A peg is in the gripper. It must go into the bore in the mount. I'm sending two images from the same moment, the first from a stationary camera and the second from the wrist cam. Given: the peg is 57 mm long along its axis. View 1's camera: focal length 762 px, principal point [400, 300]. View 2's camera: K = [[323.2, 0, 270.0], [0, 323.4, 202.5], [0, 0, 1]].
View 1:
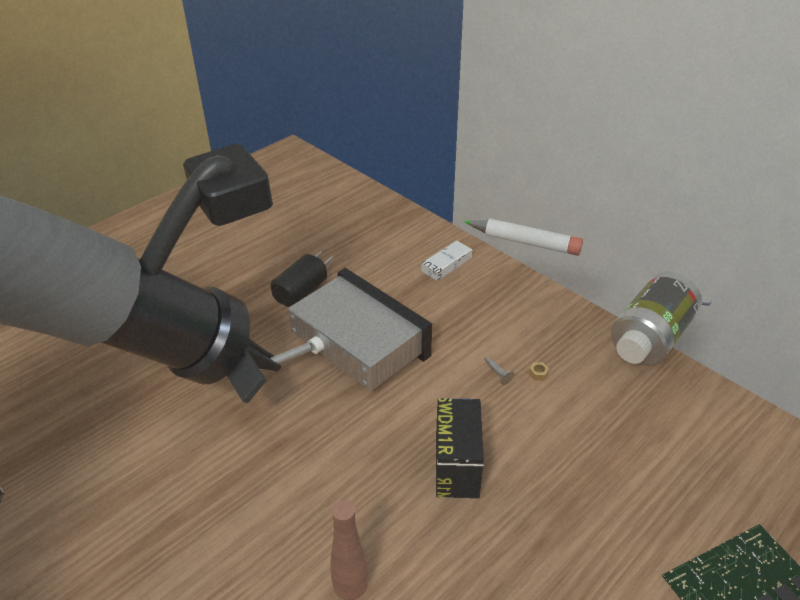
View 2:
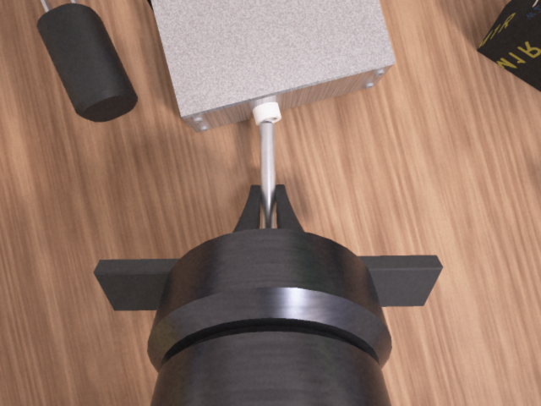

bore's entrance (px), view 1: [312, 347]
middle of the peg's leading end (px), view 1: [310, 346]
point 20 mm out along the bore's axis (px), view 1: [292, 360]
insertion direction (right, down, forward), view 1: [0.70, -0.48, 0.53]
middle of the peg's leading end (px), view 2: [267, 122]
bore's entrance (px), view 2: [268, 121]
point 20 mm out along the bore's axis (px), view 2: [280, 163]
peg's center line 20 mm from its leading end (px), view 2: [267, 166]
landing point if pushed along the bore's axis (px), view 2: [266, 121]
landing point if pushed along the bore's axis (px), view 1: [311, 345]
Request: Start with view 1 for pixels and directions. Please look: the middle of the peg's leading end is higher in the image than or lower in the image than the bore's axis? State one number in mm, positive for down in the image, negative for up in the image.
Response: -1.4
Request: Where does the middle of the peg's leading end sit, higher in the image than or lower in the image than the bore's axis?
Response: higher
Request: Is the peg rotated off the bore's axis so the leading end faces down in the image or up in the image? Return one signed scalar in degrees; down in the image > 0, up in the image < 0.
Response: 11
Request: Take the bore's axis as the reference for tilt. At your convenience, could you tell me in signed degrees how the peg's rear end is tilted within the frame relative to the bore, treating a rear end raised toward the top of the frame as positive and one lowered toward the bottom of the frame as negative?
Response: +11°
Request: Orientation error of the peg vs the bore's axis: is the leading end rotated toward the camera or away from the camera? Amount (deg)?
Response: toward, 9°
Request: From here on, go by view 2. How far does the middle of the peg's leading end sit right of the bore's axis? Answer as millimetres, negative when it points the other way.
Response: -0.9
